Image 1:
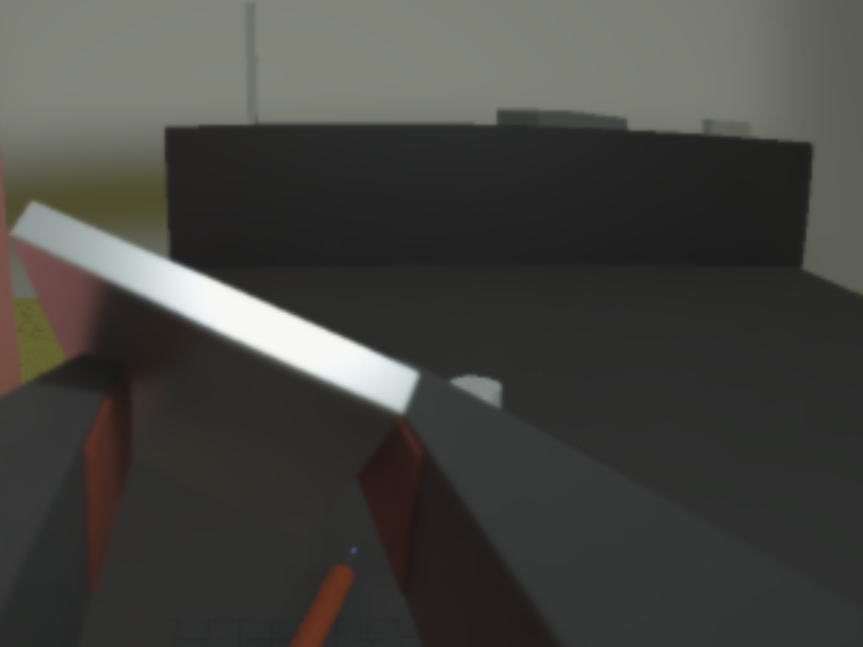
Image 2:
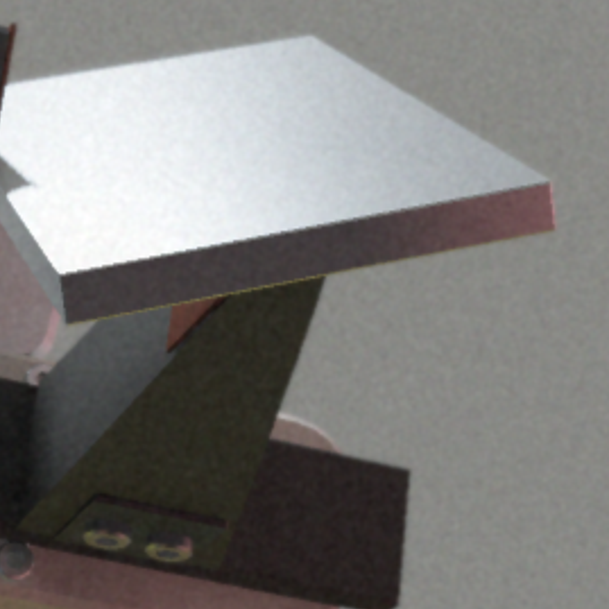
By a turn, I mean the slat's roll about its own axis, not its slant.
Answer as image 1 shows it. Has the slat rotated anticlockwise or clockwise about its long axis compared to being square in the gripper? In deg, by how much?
clockwise, 25 degrees
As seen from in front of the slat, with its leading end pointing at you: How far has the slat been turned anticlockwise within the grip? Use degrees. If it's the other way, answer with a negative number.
25
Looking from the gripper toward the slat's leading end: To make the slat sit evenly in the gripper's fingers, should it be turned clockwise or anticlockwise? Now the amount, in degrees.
anticlockwise, 25 degrees
